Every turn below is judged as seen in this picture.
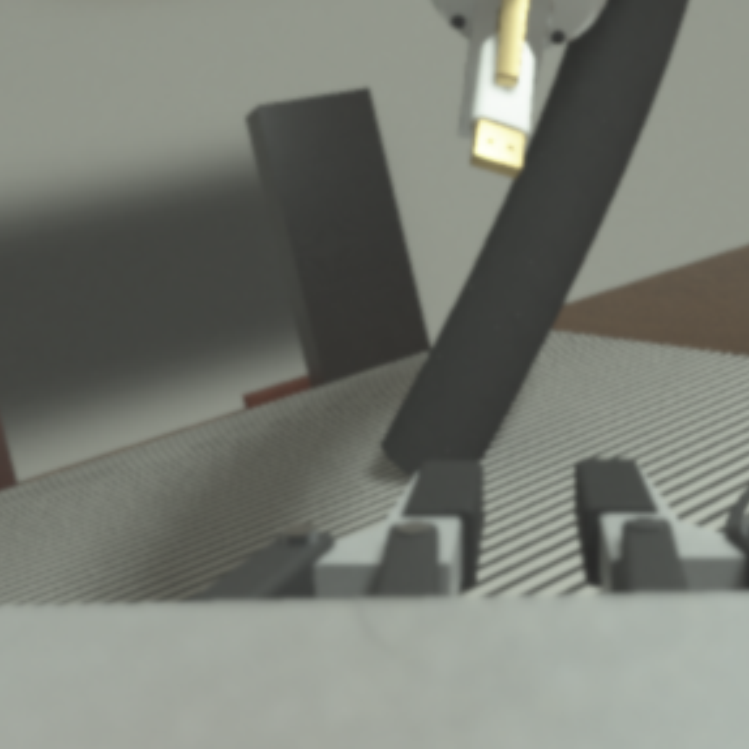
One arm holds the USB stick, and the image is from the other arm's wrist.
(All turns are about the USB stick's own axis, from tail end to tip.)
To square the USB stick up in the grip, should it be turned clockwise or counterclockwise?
counterclockwise
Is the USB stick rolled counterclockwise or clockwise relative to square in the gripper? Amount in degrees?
clockwise, 13 deg
